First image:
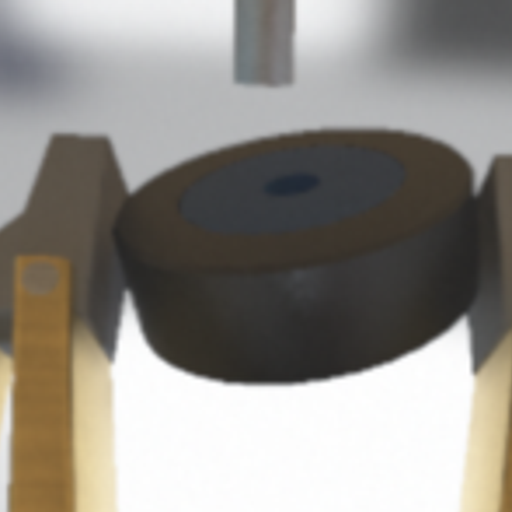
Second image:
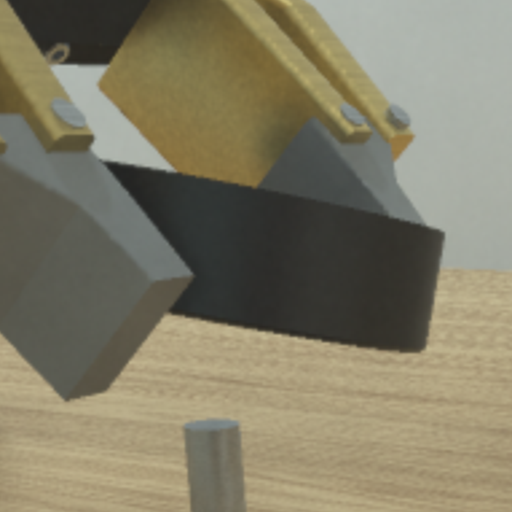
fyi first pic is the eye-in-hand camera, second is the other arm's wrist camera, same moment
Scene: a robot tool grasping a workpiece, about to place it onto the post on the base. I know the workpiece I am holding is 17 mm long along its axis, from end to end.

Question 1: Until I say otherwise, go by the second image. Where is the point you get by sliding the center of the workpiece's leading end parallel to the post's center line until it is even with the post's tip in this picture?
(251, 421)

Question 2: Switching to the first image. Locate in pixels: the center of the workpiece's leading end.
(291, 184)

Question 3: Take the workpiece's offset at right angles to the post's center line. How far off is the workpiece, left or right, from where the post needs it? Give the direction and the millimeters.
4.4 mm right

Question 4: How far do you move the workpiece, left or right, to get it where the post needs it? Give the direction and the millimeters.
4.4 mm left

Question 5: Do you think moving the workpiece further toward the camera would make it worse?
No

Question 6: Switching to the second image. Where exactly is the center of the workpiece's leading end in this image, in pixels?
(243, 319)

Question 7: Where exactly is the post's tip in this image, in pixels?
(211, 424)

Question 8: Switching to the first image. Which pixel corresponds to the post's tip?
(263, 82)

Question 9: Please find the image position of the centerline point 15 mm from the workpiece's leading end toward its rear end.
(306, 273)

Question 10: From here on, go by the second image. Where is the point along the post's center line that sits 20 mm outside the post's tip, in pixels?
(199, 285)

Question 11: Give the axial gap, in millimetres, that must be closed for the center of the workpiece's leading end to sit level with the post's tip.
14.9 mm

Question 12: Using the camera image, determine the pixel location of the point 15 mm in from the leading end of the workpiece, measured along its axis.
(258, 213)

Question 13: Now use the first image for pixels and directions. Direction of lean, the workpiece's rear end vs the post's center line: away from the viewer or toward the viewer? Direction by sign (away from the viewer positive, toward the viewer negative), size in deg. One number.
7

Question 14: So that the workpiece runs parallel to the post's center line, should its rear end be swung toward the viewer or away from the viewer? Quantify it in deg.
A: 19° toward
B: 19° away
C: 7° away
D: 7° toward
D

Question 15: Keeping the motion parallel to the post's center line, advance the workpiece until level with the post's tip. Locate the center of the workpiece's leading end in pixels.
(295, 81)

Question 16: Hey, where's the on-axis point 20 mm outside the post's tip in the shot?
(260, 224)

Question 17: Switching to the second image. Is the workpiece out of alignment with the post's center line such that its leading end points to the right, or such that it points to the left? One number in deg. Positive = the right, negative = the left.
-12

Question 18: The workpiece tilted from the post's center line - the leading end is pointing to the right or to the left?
Left

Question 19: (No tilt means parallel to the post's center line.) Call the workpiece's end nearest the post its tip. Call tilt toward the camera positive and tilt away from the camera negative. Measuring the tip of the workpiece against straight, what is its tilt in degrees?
+4°
